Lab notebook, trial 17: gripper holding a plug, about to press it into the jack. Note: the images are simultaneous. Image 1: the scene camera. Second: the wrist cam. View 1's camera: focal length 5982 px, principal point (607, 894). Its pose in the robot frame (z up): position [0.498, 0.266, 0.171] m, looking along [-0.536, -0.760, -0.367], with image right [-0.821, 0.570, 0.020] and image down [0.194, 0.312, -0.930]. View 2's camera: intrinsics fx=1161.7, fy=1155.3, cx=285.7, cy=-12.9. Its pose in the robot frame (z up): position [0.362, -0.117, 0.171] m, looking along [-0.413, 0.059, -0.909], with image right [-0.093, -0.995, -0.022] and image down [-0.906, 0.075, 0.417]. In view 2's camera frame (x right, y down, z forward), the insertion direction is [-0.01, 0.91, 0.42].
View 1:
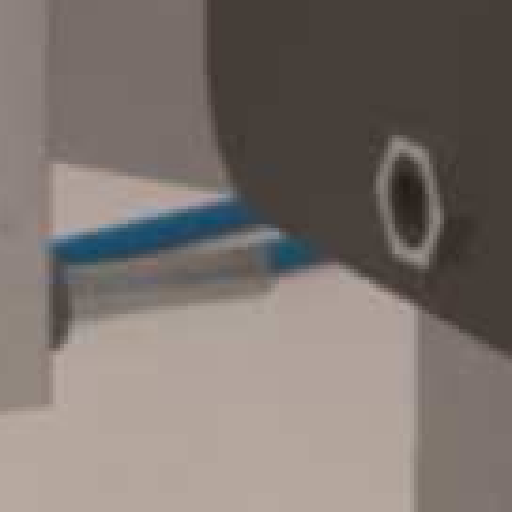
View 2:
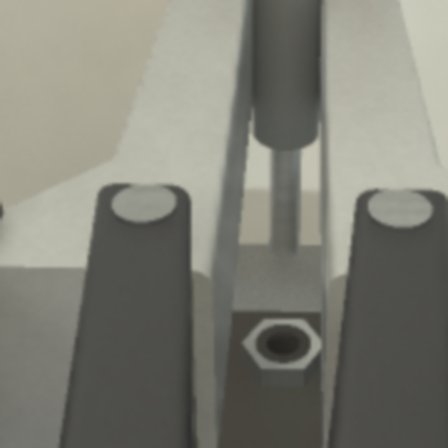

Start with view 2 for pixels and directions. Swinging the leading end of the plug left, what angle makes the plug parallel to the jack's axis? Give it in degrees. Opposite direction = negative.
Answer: 0
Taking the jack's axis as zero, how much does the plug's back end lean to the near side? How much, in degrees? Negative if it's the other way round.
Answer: 0
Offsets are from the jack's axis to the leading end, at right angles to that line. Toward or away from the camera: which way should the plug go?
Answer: Toward the camera
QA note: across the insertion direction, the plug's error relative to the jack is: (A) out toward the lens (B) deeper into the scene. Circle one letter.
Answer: B
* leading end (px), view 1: (268, 270)
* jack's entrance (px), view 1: (409, 201)
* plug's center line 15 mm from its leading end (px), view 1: (85, 293)
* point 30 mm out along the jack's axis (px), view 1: (45, 245)
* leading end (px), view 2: (284, 251)
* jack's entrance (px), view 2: (283, 343)
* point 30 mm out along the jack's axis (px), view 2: (285, 149)
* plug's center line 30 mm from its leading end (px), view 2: (286, 47)
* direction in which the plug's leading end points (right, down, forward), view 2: [-0.01, 0.91, 0.42]
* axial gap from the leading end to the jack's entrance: 11.9 mm
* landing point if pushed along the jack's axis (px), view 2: (284, 322)
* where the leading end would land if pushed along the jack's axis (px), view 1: (408, 252)
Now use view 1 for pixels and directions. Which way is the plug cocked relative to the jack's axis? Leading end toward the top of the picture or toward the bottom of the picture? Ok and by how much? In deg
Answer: 0°
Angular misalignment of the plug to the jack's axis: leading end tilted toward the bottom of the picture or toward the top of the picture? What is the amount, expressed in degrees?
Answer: 0°
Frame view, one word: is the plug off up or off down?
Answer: down
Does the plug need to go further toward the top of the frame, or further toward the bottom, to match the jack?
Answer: Further toward the top
